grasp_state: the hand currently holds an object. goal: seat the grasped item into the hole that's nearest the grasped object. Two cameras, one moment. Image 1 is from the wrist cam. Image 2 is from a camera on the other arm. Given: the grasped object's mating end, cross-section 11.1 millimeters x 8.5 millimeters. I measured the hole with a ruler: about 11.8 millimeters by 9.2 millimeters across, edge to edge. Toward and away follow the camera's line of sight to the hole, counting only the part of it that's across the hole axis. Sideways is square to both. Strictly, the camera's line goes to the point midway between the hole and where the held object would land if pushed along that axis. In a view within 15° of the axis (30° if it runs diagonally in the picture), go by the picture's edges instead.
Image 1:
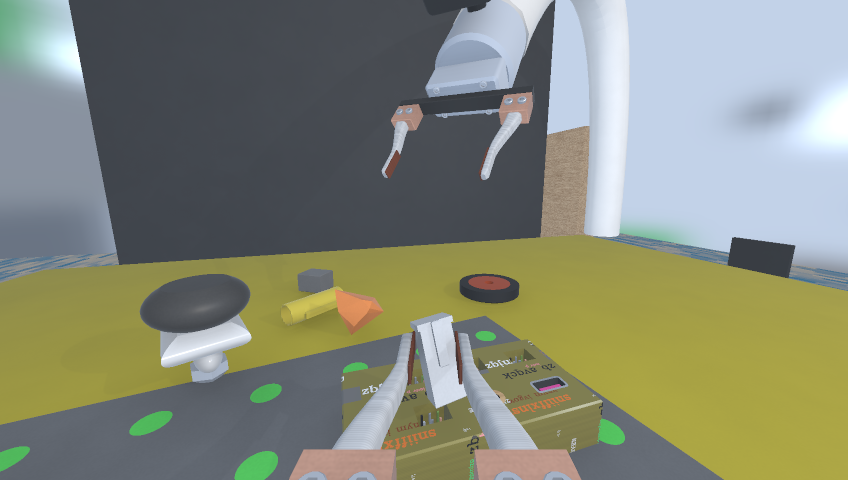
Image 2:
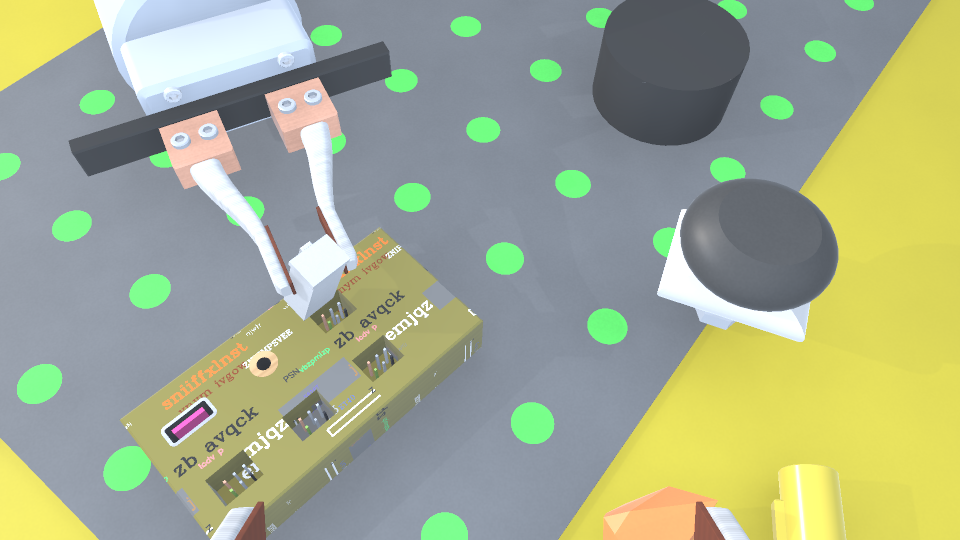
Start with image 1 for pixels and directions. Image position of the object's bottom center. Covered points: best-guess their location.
[447, 397]

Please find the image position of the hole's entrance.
[432, 412]

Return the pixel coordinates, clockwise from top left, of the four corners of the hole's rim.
[412, 407], [443, 399], [452, 418], [419, 426]

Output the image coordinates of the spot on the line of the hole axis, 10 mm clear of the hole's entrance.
[432, 386]

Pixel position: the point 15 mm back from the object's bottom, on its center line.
[437, 353]

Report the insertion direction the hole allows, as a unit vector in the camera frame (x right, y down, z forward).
[0.00, 0.98, 0.18]

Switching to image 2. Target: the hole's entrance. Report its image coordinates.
[331, 311]

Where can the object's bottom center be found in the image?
[308, 298]

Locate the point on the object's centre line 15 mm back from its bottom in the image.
[314, 278]

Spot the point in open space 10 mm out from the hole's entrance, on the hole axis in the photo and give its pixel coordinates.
[326, 294]

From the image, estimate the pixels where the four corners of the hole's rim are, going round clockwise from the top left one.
[306, 313], [337, 289], [357, 308], [325, 333]

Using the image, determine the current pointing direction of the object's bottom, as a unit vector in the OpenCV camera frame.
[-0.31, 0.40, 0.86]

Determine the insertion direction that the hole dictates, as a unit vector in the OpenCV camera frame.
[-0.02, 0.52, 0.85]

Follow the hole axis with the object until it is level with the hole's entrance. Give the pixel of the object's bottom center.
[313, 311]

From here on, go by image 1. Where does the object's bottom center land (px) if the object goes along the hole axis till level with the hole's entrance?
[446, 417]

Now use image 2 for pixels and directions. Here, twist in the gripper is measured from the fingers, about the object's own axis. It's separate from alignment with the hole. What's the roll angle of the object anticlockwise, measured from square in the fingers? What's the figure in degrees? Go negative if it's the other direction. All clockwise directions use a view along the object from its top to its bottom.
20

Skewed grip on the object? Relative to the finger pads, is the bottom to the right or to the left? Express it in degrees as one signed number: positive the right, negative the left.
-12

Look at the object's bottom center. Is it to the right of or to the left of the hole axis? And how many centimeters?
Left, 0.51 cm

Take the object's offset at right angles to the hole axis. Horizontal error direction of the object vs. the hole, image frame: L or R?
L

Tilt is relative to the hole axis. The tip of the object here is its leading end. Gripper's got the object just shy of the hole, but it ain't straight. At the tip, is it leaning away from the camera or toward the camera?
Away

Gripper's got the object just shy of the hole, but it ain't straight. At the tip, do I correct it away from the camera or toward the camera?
Toward

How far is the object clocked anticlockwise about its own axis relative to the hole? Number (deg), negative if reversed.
4

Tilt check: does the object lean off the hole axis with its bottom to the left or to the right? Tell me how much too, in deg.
Left, 13°

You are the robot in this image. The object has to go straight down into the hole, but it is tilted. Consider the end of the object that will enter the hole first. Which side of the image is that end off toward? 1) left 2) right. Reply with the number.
1
